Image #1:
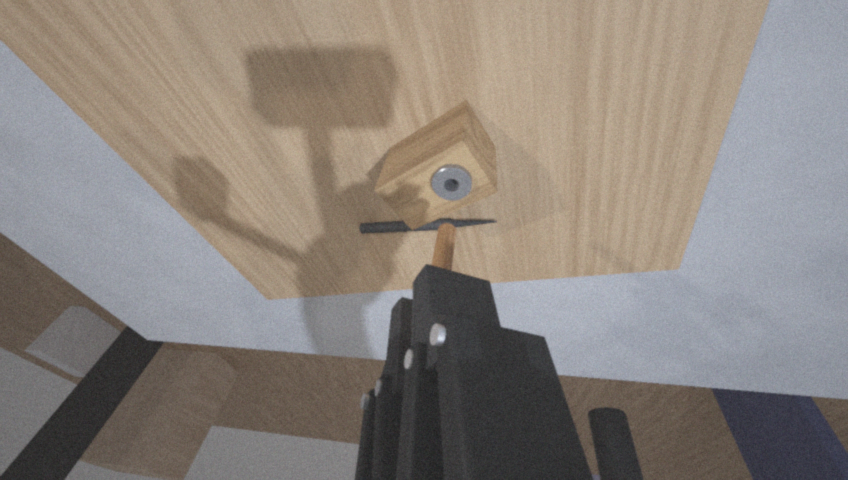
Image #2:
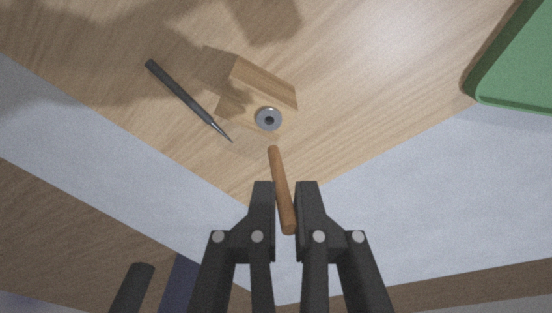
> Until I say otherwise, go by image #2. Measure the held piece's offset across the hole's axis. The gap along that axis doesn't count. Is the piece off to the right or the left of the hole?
It's off to the right.

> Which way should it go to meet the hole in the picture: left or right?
Left

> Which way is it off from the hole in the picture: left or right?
Right

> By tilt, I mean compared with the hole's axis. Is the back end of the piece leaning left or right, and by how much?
Right, 7°

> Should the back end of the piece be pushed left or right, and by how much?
Left, 7°

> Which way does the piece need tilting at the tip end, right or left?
Right

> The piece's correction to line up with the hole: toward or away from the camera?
Away

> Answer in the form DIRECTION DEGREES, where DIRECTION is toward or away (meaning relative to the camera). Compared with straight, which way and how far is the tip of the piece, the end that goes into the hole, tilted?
away 5
